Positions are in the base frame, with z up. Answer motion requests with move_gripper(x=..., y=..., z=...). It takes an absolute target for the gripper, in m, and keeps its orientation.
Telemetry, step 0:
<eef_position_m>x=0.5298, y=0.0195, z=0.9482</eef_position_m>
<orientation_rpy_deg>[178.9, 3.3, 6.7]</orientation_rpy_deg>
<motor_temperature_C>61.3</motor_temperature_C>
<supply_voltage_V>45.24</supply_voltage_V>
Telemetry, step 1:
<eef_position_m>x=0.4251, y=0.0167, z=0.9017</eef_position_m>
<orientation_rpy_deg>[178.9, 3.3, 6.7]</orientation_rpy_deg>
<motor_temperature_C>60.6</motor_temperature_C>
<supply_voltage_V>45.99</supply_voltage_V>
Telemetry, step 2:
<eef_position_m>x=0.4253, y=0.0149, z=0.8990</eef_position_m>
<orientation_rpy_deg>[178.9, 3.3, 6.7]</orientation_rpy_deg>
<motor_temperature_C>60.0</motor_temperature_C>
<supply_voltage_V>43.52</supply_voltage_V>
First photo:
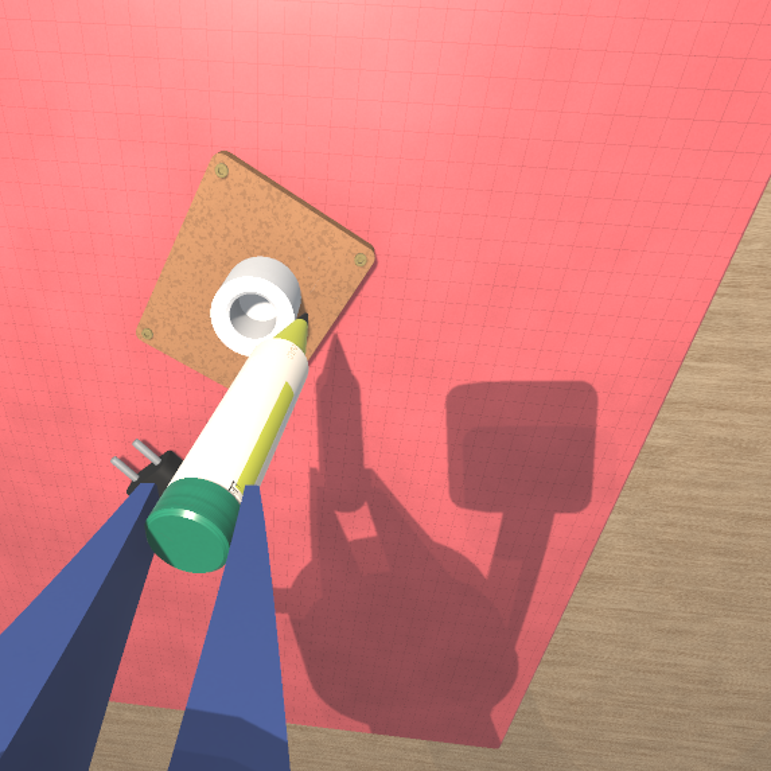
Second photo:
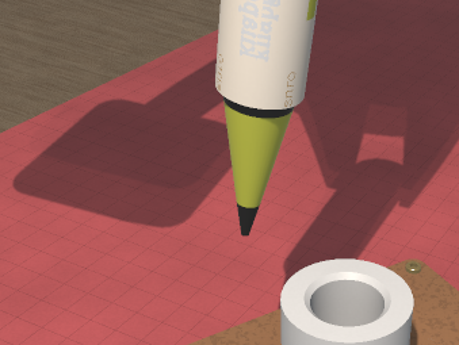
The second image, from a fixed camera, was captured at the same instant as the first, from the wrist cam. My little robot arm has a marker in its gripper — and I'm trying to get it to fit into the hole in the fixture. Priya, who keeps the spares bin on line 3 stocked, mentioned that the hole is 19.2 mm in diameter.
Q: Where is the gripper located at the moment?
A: x=0.4253, y=0.0149, z=0.8990
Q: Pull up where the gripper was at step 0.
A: x=0.5298, y=0.0195, z=0.9482
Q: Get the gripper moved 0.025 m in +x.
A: move_gripper(x=0.4503, y=0.0149, z=0.8990)
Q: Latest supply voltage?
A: 43.52 V
